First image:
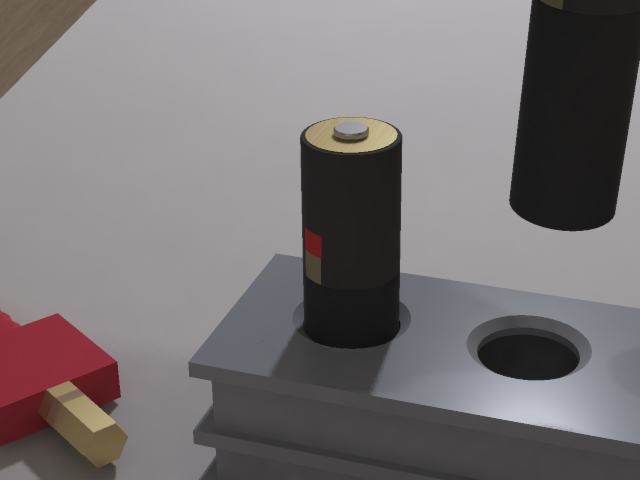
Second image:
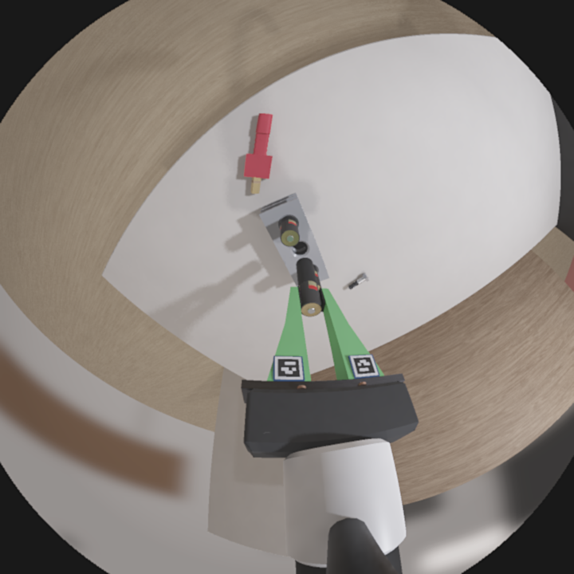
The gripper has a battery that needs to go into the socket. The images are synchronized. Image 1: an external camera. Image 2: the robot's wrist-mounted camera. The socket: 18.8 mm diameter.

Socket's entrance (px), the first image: (528,346)
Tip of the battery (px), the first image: (561,207)
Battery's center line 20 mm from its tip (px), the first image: (576,101)
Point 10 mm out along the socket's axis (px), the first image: (532,299)
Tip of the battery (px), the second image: (304,264)
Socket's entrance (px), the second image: (300,249)
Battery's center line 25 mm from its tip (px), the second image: (306,279)
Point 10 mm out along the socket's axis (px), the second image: (300,253)
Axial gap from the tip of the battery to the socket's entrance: 28.6 mm
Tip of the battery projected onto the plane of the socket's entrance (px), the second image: (302,251)
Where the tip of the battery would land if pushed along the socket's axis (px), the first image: (550,347)
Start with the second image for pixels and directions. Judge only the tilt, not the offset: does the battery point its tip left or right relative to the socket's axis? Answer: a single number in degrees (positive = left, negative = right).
-1
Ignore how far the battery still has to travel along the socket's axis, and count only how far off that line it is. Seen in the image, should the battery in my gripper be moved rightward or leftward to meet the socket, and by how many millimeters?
Leftward, 1.7 mm
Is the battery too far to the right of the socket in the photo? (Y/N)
Y
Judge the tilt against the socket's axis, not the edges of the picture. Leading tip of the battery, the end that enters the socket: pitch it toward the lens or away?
Away
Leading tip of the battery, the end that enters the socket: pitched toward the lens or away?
Toward the lens
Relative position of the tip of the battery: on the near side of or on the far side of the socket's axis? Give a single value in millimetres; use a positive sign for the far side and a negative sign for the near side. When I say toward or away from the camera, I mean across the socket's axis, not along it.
+3.6
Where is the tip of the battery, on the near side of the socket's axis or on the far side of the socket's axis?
Far side
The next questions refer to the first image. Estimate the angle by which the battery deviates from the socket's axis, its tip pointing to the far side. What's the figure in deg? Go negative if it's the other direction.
+2
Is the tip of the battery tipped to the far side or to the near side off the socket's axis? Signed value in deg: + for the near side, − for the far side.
-2
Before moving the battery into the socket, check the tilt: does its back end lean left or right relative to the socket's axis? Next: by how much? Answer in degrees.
3° right
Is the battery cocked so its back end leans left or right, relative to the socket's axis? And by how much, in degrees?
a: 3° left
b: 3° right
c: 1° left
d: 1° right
b
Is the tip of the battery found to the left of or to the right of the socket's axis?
Right
